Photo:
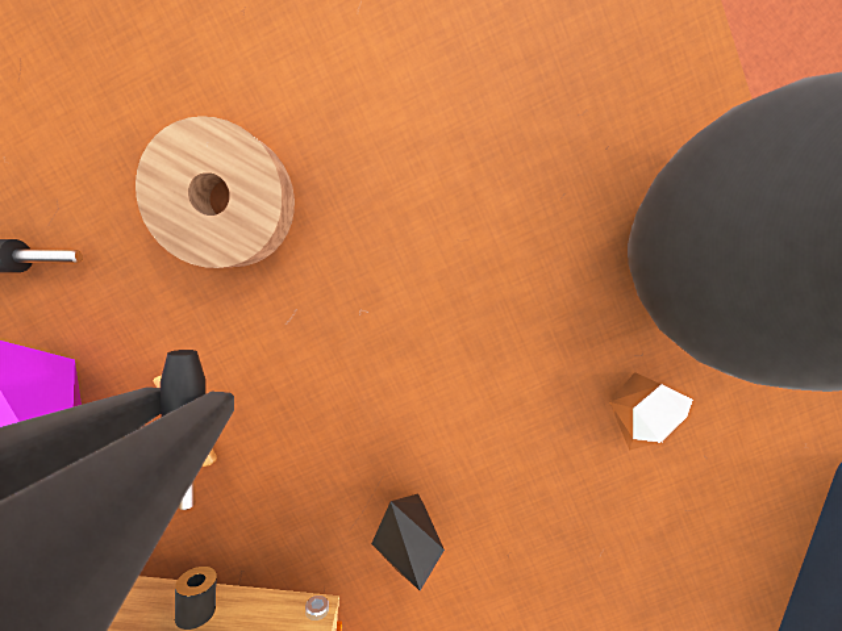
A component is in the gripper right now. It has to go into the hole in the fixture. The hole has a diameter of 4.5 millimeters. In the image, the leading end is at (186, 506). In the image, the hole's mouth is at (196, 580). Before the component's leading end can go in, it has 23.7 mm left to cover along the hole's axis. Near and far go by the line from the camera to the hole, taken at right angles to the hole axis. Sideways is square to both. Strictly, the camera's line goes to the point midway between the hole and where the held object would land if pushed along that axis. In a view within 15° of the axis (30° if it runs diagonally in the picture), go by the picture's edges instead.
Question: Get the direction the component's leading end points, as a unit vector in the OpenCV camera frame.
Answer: [-0.07, 0.99, 0.16]
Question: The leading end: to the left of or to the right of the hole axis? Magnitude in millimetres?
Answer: 2.7 mm left
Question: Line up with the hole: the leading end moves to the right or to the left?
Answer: right
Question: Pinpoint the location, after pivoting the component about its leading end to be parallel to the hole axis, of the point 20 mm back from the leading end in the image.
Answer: (188, 434)
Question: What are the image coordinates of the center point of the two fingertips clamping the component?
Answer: (192, 398)
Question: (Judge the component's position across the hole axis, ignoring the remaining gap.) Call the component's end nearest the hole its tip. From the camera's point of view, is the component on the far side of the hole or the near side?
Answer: The near side
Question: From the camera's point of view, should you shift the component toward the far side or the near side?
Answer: The far side
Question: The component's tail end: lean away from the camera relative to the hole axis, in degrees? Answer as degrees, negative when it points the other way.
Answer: 1
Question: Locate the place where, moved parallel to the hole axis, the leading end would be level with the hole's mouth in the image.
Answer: (185, 586)
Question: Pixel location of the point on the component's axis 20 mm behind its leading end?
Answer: (184, 434)
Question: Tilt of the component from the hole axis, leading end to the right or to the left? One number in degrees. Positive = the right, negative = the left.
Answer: 2
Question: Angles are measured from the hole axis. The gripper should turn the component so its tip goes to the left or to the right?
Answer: So the tip goes to the left.
